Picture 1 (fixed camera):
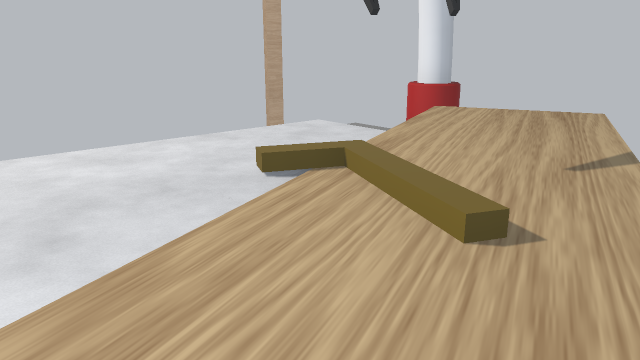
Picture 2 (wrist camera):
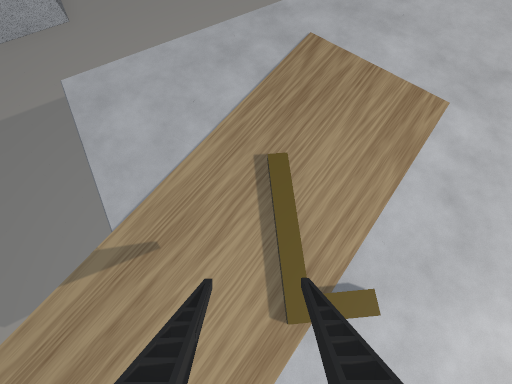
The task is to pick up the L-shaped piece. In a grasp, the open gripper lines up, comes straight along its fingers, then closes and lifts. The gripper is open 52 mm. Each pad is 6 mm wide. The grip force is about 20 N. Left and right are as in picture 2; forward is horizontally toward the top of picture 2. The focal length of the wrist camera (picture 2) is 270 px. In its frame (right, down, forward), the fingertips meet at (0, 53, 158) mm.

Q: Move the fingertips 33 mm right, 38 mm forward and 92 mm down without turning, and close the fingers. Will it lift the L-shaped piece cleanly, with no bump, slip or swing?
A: Yes
